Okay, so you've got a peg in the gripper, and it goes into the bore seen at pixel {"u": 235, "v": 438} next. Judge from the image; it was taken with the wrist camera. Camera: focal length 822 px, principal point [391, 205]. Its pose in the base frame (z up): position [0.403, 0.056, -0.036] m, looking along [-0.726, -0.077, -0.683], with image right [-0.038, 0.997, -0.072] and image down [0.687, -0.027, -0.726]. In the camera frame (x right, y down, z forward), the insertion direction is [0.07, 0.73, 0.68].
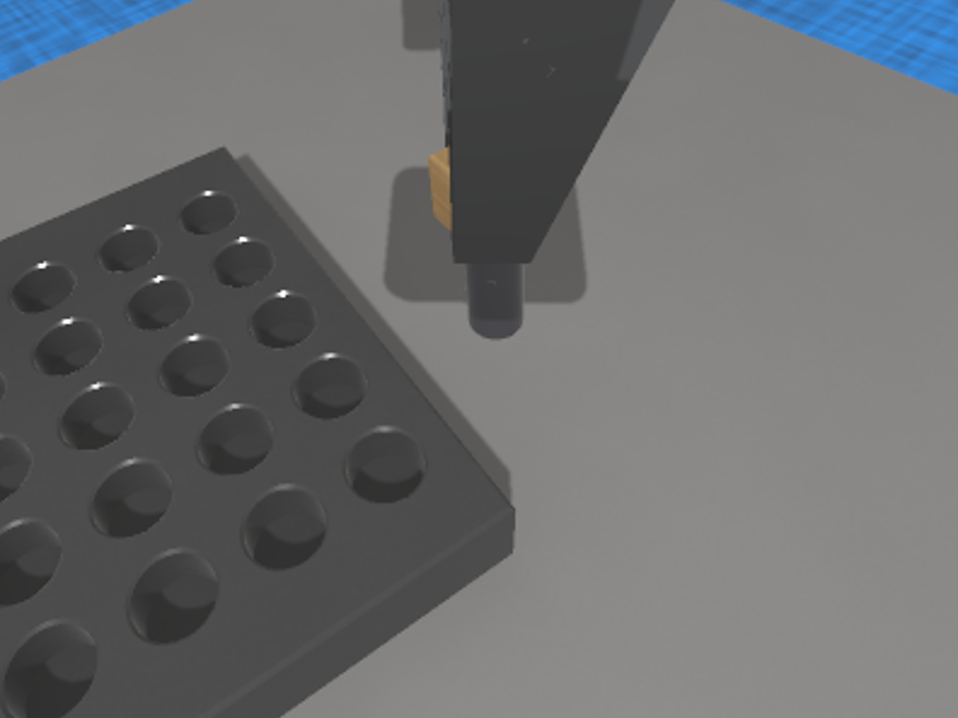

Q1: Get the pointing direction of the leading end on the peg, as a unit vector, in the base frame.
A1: [0.00, 0.04, -1.00]
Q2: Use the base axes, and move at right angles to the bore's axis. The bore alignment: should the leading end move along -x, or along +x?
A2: +x
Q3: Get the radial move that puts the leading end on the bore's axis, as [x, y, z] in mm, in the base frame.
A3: [19.3, -40.0, 0.0]
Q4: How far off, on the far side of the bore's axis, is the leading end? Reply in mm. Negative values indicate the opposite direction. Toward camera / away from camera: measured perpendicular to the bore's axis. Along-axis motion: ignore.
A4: 11.6
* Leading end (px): [495, 317]
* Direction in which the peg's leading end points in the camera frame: [0.11, 0.72, 0.68]
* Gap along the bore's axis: 3.9 mm
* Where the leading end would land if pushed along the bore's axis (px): [495, 332]
